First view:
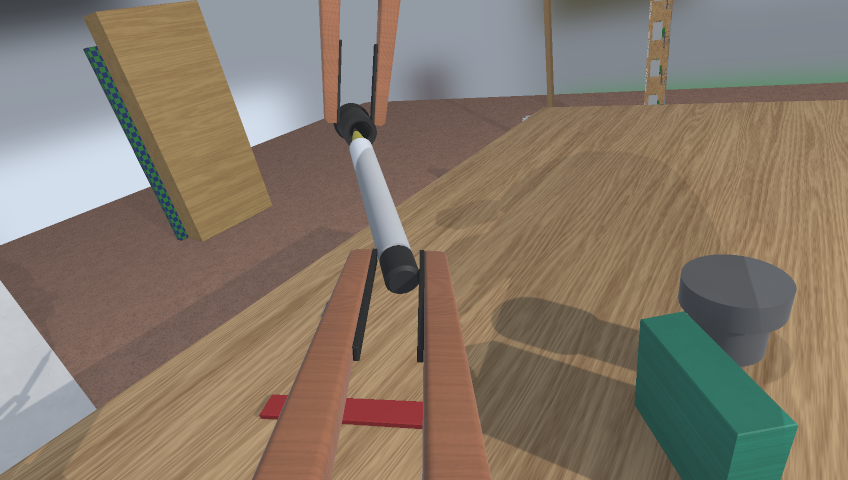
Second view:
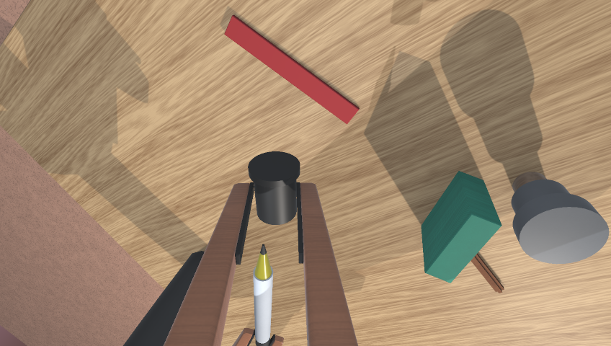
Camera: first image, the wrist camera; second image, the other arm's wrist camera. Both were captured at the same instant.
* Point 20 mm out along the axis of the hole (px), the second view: (278, 241)
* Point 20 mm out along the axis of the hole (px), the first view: (369, 144)

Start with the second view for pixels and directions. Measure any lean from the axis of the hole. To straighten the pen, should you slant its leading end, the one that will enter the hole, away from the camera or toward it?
away

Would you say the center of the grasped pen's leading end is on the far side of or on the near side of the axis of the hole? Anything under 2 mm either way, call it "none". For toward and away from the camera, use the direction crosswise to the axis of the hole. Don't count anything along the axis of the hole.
Near side

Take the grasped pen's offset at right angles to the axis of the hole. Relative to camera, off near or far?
Near
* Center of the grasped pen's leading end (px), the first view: (354, 129)

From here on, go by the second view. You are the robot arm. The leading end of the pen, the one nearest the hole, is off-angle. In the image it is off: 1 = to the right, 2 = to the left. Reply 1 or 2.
1

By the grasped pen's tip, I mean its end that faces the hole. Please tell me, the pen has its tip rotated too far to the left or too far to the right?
Too far to the right.
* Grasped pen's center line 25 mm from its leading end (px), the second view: (263, 274)
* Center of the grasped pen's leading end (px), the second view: (263, 244)
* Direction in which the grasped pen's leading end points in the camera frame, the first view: [-0.24, -0.56, 0.79]
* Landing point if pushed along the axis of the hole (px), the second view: (260, 220)
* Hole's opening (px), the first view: (360, 133)
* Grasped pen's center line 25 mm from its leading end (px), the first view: (361, 150)
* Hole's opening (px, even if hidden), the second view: (276, 210)
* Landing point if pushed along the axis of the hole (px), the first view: (348, 121)

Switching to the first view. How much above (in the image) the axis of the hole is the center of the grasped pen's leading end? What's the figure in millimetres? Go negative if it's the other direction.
6.4

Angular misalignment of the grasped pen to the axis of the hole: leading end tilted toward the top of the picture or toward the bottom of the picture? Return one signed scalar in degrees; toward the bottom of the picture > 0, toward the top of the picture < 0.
-5
